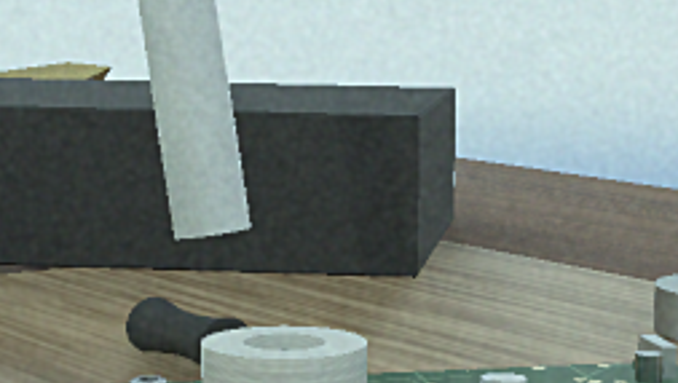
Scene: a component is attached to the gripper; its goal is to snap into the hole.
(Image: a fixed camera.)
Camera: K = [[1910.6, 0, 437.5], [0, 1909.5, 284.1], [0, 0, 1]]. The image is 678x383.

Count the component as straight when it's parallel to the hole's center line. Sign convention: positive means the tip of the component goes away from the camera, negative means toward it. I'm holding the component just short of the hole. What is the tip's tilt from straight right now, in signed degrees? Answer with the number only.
-5
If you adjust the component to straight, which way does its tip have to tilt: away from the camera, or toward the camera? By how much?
Away from the camera, 5 degrees
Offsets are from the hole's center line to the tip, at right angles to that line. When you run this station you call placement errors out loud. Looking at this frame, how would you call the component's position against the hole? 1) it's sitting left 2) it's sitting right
1
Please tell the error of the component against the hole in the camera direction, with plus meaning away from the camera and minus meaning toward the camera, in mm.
+5.4 mm
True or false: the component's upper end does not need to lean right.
false
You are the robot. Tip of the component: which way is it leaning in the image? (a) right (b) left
a
